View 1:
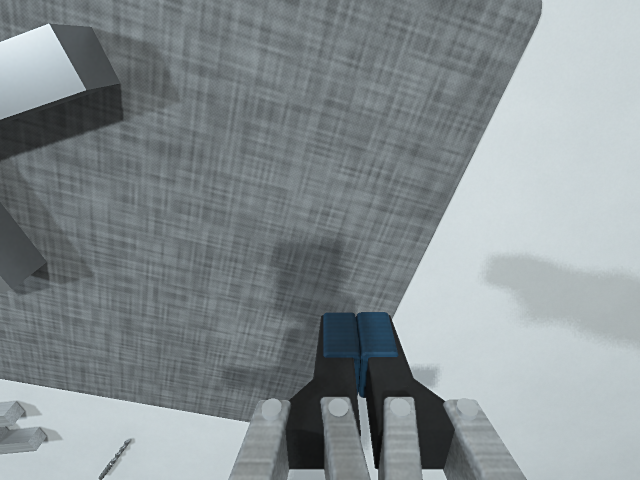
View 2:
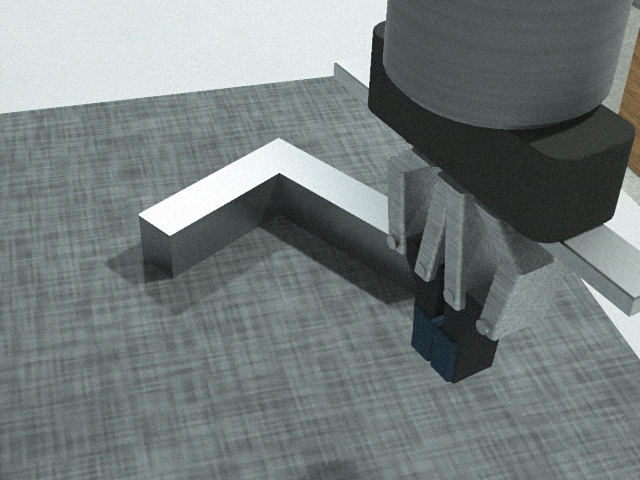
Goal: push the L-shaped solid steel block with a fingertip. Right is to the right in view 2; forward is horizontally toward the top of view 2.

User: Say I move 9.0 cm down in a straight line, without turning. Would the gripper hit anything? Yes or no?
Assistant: Yes
